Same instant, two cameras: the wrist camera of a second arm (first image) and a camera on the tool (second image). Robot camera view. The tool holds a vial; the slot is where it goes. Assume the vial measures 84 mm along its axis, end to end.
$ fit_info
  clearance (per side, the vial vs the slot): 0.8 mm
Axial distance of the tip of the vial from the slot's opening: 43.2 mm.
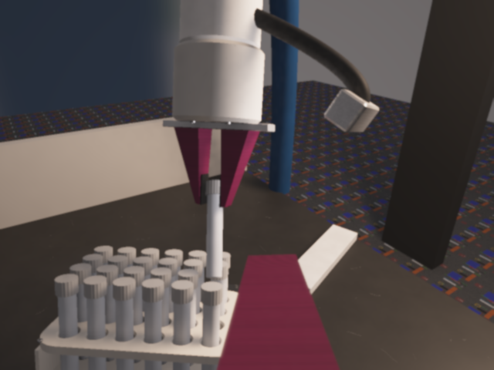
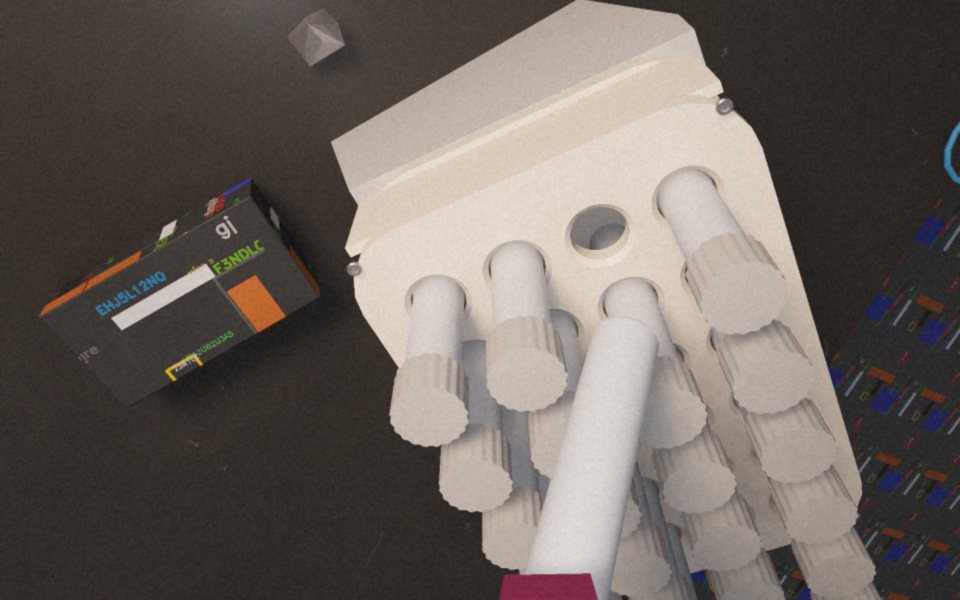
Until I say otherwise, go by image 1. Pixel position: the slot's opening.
x=214, y=325
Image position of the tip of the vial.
x=213, y=277
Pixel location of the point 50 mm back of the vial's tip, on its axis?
x=214, y=219
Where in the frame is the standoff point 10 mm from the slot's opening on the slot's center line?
x=214, y=314
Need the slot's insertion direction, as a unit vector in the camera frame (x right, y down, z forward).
[-0.03, 0.99, 0.15]
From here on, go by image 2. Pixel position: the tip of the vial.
x=626, y=338
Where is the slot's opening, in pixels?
x=600, y=236
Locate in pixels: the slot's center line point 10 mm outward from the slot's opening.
x=606, y=255
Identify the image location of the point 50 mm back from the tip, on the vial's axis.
x=574, y=549
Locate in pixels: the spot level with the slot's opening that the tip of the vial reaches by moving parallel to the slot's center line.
x=598, y=242
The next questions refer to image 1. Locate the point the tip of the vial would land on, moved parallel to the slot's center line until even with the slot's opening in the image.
x=212, y=324
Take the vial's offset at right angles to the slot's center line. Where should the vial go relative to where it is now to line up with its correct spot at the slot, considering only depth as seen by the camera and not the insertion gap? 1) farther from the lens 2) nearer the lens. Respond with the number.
2
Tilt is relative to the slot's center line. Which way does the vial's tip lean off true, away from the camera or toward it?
Toward
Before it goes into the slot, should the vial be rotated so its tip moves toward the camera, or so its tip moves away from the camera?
It should be rotated so its tip moves away from the camera.
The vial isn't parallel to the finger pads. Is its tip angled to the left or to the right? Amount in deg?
Right, 11°
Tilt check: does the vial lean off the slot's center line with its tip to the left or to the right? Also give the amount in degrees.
Right, 1°
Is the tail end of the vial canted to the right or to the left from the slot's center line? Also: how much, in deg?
Left, 1°
